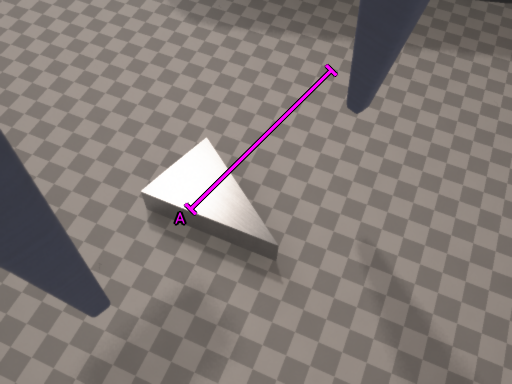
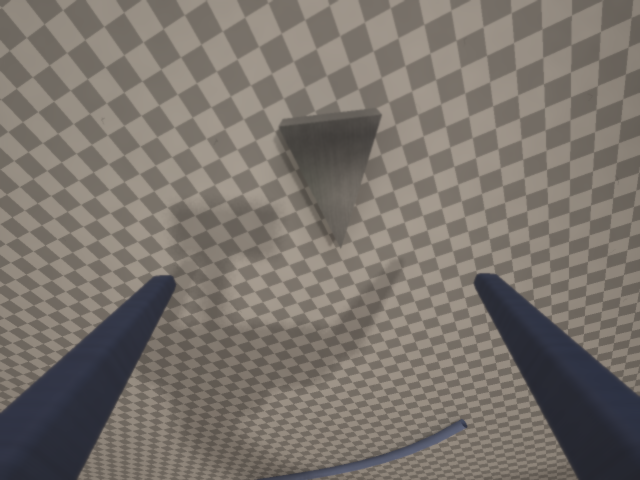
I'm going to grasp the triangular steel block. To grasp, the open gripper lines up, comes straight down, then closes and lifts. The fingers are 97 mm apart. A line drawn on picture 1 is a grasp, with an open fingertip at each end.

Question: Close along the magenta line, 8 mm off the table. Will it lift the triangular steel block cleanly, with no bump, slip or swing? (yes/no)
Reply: no
